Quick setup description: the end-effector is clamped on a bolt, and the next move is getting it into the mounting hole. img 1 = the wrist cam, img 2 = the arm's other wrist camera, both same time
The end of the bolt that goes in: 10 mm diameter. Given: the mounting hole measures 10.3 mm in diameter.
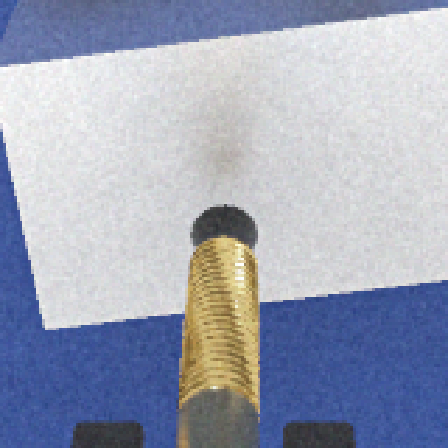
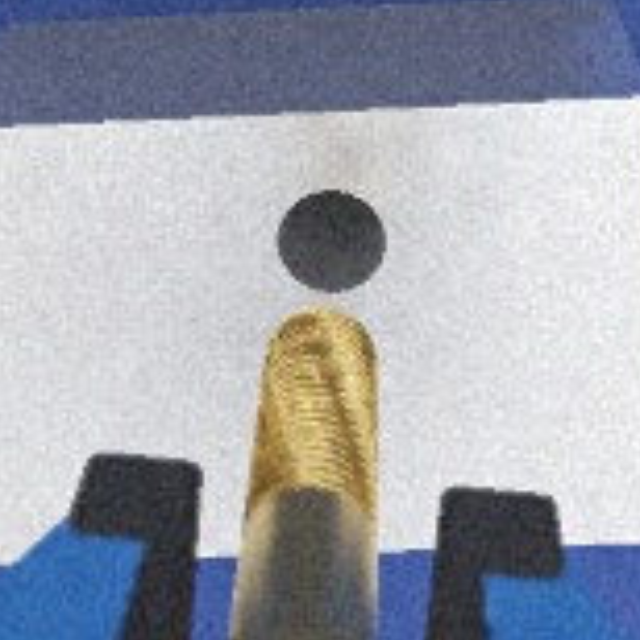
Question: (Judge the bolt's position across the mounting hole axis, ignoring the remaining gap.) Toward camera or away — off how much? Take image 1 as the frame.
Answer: 4.5 mm toward the camera.
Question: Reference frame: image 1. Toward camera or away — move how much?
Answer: 4.5 mm away from the camera.
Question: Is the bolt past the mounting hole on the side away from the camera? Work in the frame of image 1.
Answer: No
